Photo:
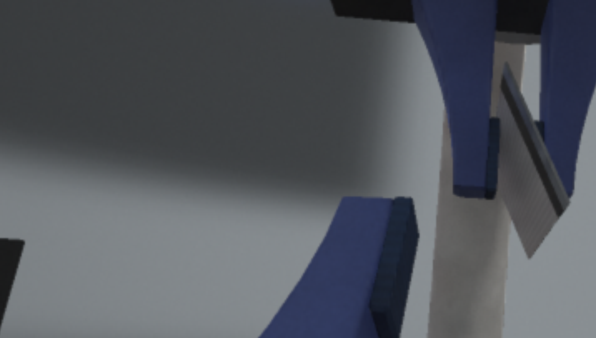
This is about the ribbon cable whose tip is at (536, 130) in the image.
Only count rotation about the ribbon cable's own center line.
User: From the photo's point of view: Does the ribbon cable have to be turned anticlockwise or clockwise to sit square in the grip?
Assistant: clockwise

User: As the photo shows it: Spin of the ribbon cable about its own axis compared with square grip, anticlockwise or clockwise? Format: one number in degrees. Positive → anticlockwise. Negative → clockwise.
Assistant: 25.1

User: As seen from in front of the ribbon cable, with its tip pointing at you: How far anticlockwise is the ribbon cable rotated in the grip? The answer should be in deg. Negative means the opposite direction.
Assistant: 25.1
